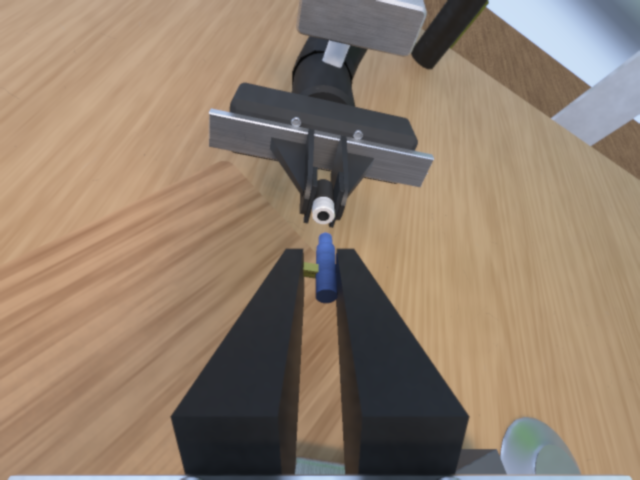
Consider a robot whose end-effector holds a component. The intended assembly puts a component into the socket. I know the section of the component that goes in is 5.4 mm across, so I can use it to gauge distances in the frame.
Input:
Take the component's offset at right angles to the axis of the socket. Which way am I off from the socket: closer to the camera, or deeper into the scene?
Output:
Closer to the camera.
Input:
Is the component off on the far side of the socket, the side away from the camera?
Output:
No
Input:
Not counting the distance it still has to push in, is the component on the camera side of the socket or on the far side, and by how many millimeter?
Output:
On the camera side, 1.1 mm.
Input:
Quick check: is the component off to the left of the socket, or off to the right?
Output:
It's off to the right.
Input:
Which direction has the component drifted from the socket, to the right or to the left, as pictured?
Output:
It has drifted to the right.
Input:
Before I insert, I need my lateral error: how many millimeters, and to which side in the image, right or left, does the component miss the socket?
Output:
0.7 mm, right
